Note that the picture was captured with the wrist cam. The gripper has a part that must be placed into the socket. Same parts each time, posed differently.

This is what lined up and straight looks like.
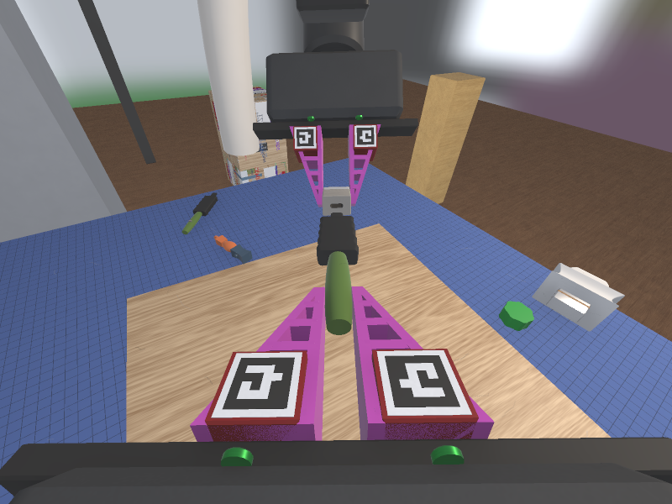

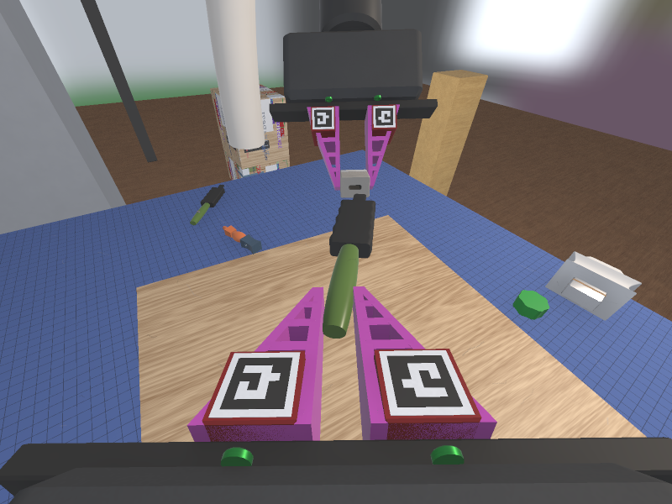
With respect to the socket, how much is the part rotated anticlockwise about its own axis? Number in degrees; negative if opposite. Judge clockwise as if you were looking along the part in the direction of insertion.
0
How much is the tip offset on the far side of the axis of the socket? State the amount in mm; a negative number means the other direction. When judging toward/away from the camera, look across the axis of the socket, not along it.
-0.2
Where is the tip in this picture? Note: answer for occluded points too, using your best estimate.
(360, 195)
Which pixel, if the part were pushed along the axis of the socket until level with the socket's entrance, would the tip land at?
(357, 186)
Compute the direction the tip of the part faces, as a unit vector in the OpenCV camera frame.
[0.16, -0.59, 0.79]

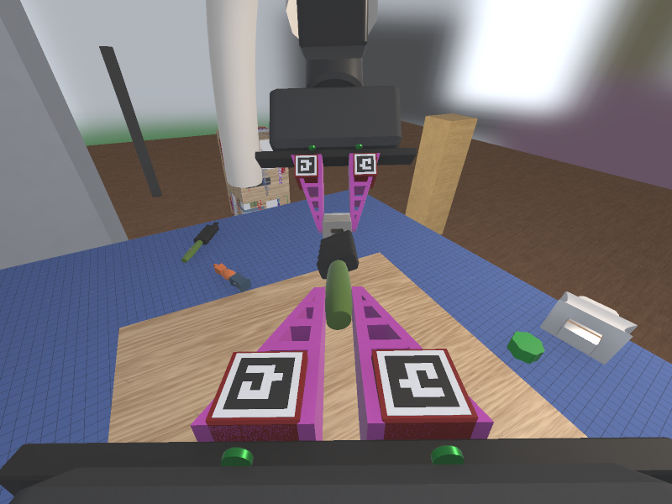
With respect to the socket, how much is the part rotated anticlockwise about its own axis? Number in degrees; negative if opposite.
18
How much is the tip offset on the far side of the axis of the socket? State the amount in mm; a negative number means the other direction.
0.0
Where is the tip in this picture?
(337, 234)
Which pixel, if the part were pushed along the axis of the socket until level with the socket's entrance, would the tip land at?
(337, 231)
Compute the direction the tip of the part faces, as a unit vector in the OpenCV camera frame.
[0.01, -0.33, 0.94]

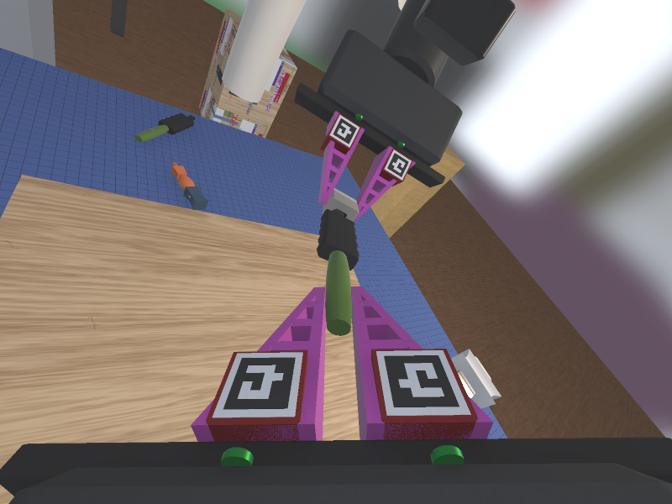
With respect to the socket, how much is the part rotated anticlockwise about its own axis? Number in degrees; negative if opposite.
2
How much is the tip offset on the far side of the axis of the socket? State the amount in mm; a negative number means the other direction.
-1.2
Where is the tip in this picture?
(337, 212)
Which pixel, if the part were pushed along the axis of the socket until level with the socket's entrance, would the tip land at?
(337, 211)
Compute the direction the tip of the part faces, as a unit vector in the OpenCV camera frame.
[0.01, -0.49, 0.87]

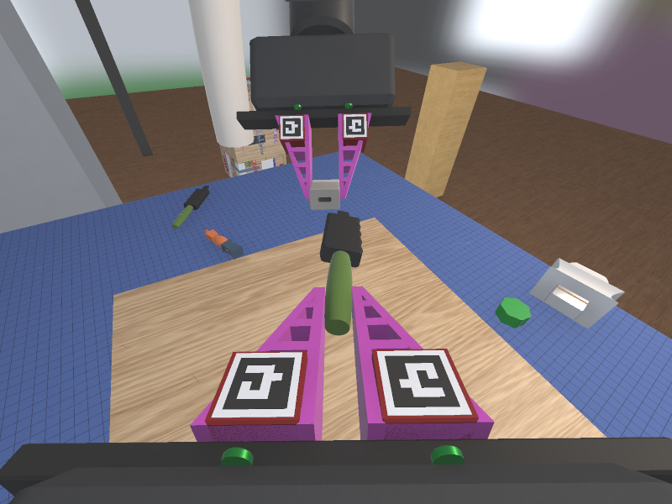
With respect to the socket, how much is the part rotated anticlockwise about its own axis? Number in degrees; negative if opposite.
-12
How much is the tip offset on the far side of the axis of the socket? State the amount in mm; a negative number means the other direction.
5.4
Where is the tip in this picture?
(343, 212)
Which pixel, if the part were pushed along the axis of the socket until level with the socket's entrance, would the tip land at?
(342, 207)
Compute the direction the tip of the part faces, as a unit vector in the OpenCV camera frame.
[0.05, -0.48, 0.87]

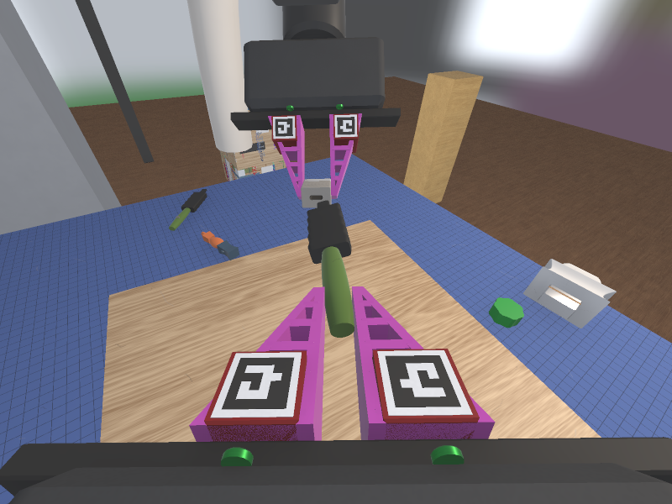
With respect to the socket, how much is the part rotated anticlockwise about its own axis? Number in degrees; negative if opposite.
12
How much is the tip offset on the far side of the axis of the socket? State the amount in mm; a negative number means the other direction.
-2.0
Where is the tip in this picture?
(322, 202)
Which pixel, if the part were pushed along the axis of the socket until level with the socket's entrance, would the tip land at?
(323, 196)
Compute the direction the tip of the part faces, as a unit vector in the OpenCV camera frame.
[-0.09, -0.55, 0.83]

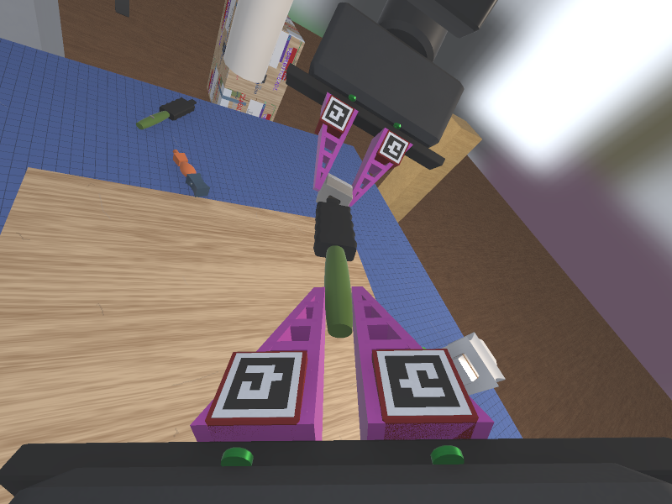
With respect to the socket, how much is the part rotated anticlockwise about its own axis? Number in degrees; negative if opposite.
16
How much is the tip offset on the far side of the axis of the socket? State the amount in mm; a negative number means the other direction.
-1.2
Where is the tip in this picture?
(332, 199)
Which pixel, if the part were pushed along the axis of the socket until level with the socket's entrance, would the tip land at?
(332, 198)
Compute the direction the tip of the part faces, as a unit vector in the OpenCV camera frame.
[-0.03, -0.57, 0.82]

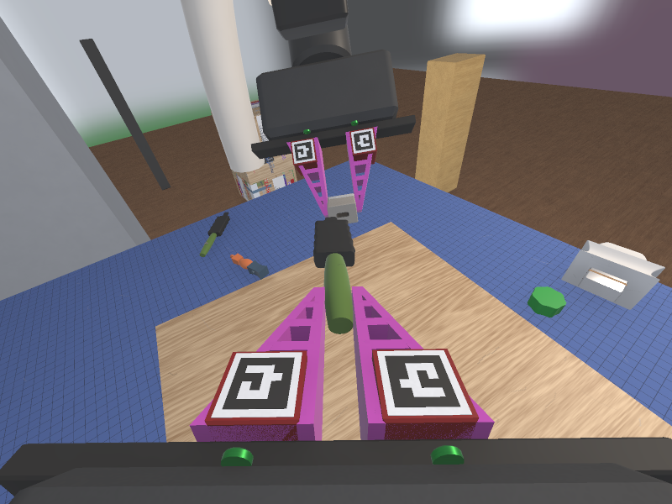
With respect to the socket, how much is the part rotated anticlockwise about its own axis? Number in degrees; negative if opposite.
-8
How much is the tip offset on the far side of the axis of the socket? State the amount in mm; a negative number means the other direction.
-2.3
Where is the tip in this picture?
(331, 218)
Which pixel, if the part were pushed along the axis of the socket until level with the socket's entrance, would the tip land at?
(331, 212)
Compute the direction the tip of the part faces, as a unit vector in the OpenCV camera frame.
[-0.04, -0.45, 0.89]
